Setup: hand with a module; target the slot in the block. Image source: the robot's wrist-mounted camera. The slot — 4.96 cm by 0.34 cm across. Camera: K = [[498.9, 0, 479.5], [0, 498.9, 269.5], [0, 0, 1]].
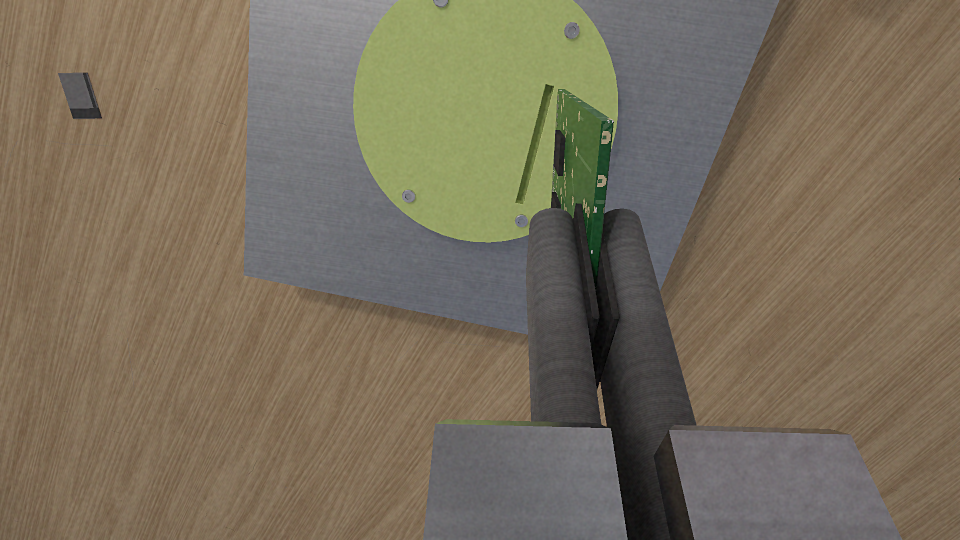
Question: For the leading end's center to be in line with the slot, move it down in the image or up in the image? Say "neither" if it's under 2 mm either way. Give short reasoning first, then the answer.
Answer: Leading end at [554, 189], slot at [534, 147]
Gap along the axis ≈ 87.2 mm
Pushed straight in, it lands at [534, 134]
Its miss has a component of 12.8 px up in the image
Scale that way ≈ 2.47 px/mm
Offset = 12.8 / 2.47 = 5.2 mm
Final answer: down

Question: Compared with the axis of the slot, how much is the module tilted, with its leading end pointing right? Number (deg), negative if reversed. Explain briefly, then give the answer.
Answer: Leading end at [554, 189]
10 mm back along its center line: [559, 200]
If it were straight, that would be at [559, 200]
The difference has a component of 0.0 px left
At about 4.31 px/mm, that's 0.0 / 4.31 = 0.0 mm
Its rear end leans asin(0.0 / 10) = 0° that way
Final answer: 0

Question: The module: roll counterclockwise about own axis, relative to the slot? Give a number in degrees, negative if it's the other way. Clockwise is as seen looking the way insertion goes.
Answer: 12
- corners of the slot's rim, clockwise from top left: [545, 84], [554, 86], [523, 204], [515, 202]
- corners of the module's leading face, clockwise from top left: [557, 90], [564, 90], [552, 274], [546, 274]
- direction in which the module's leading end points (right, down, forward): [0.04, -0.41, 0.91]
